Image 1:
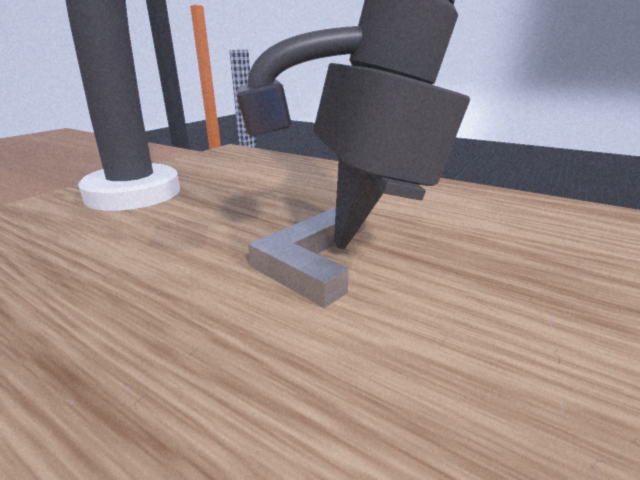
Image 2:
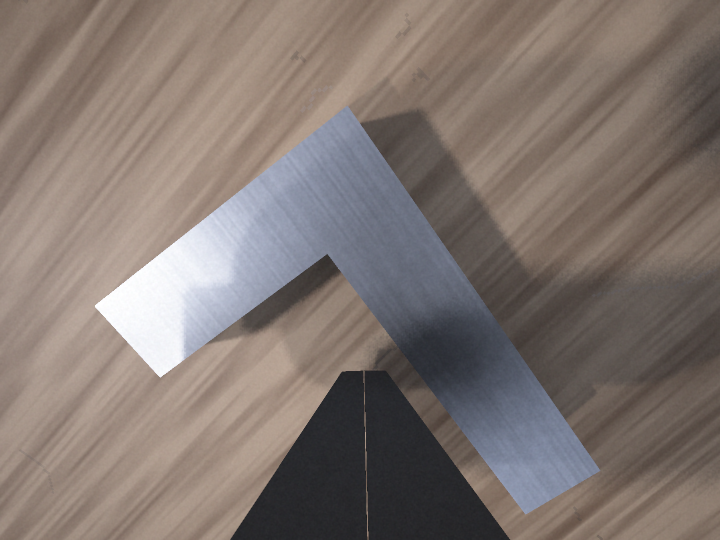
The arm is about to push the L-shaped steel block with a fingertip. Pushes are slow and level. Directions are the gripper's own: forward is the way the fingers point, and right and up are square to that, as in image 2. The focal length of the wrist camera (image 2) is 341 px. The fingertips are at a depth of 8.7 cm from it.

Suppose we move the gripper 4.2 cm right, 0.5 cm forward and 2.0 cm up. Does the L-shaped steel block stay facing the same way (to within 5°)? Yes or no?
No

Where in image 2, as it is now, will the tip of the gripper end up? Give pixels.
(536, 293)

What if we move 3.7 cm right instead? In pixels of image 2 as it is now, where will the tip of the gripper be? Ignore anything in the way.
(508, 373)

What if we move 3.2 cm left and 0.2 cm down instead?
(240, 385)

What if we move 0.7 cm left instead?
(335, 377)
